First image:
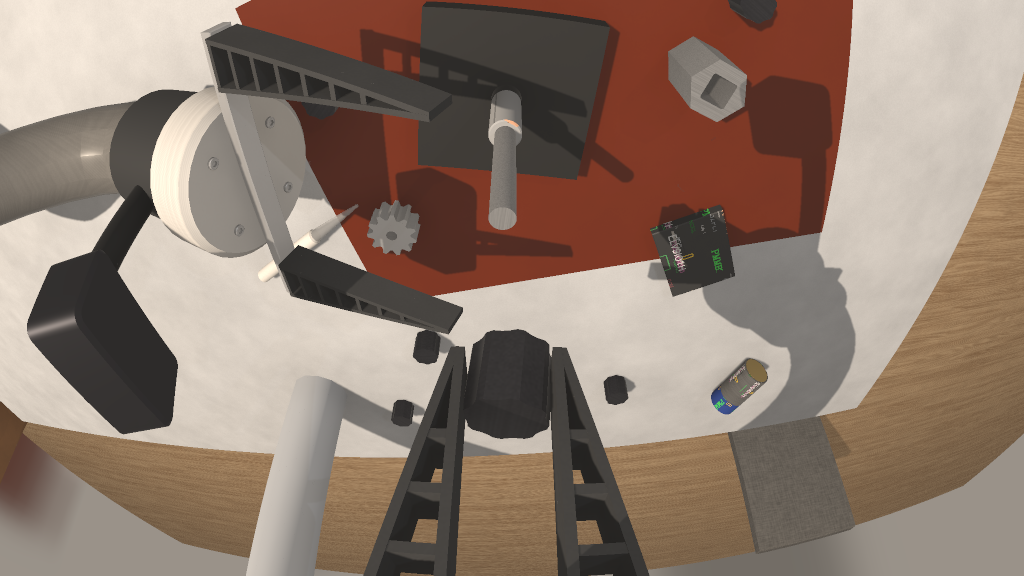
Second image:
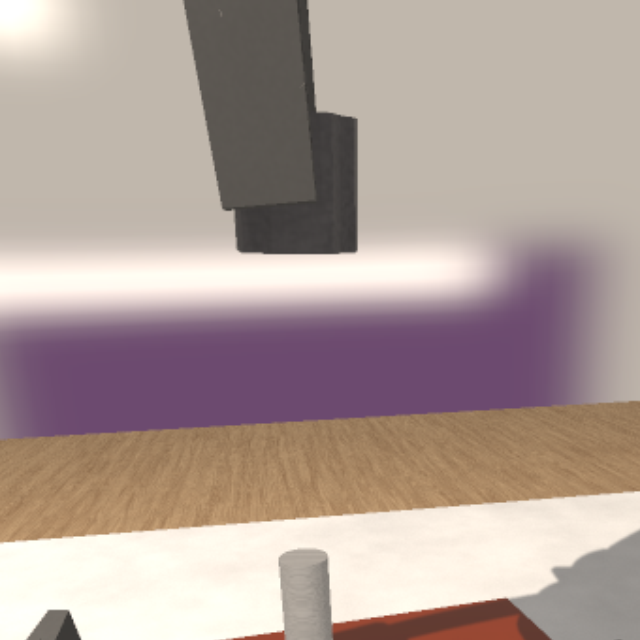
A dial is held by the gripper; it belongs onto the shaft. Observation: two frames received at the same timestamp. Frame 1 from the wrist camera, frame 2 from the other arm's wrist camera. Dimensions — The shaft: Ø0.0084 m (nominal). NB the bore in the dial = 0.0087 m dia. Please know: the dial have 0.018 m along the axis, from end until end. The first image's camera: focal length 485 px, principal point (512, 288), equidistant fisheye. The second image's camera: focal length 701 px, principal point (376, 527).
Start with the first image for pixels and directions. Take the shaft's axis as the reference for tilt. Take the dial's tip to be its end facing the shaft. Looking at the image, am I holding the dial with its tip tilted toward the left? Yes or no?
No
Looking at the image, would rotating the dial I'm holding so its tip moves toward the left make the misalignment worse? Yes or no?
No
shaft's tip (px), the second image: (303, 557)
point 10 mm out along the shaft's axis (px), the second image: (299, 501)
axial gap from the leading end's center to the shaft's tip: 49 mm
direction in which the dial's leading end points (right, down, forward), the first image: [0.09, -0.73, 0.68]
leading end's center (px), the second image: (296, 251)
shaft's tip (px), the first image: (502, 218)
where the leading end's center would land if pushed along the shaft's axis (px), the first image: (512, 224)
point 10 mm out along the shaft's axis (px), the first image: (501, 239)
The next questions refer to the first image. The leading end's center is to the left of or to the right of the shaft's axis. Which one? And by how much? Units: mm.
right, 3 mm
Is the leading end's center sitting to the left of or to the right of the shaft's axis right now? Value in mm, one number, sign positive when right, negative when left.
3
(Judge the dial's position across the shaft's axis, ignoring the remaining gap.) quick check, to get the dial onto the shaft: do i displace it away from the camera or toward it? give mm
toward the camera, 2 mm
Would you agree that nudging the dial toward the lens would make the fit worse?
No
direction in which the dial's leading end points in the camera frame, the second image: [-0.01, 0.92, 0.40]
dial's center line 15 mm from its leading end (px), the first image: (506, 409)
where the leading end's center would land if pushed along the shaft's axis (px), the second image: (315, 550)
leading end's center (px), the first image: (512, 352)
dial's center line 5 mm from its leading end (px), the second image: (295, 215)
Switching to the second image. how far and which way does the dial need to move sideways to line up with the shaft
2 mm left
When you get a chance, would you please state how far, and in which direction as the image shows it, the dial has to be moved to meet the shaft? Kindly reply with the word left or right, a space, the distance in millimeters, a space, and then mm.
left 2 mm
